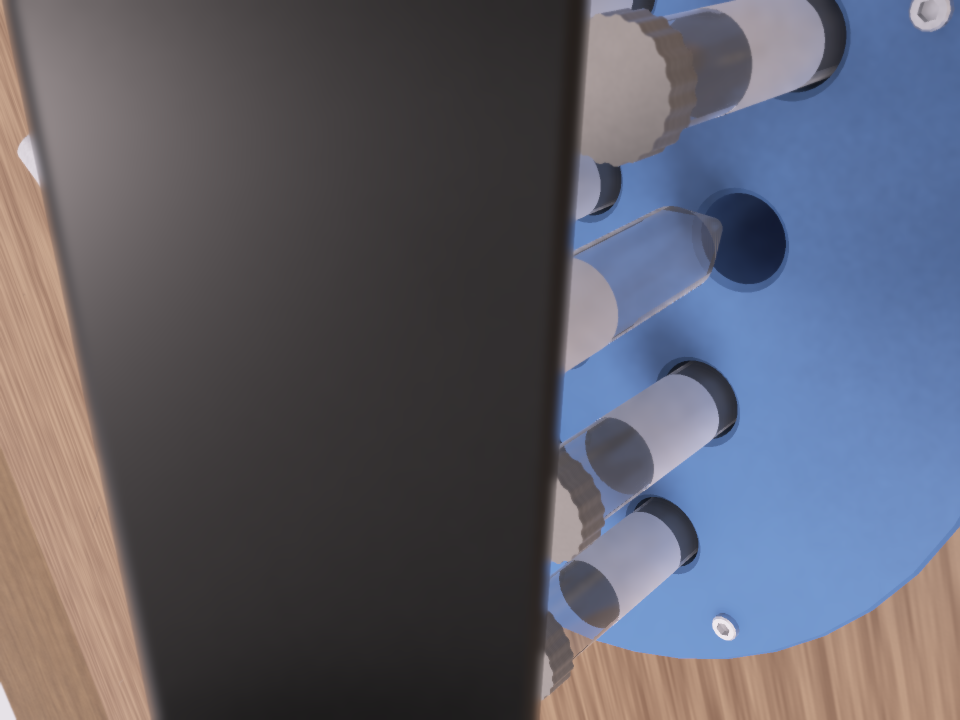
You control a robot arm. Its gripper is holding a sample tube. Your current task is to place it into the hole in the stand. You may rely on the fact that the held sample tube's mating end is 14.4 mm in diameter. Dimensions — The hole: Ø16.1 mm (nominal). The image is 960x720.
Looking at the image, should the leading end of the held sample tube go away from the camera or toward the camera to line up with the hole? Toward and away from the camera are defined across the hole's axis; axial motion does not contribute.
Toward
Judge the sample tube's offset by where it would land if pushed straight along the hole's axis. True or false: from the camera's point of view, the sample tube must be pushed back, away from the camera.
False
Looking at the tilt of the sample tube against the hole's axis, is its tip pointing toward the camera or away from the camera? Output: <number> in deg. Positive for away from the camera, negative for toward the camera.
3
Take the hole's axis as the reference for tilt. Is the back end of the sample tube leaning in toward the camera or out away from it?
toward
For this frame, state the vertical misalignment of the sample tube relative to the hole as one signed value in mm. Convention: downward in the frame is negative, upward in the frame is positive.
+4 mm
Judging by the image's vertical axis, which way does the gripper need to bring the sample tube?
Down
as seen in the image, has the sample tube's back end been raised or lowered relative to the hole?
it's been lowered.
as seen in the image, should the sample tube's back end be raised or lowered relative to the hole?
it should be raised.
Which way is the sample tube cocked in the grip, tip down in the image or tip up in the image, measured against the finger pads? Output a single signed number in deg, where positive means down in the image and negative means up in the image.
0
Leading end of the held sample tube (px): [713, 227]
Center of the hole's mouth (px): [738, 241]
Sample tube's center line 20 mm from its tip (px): [652, 261]
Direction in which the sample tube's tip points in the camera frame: [0.64, -0.36, 0.68]
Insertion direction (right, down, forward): [0.68, -0.35, 0.64]
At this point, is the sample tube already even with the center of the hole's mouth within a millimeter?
Yes
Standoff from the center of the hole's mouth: 0 mm
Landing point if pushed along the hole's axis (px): [713, 227]
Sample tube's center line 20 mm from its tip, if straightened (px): [646, 260]
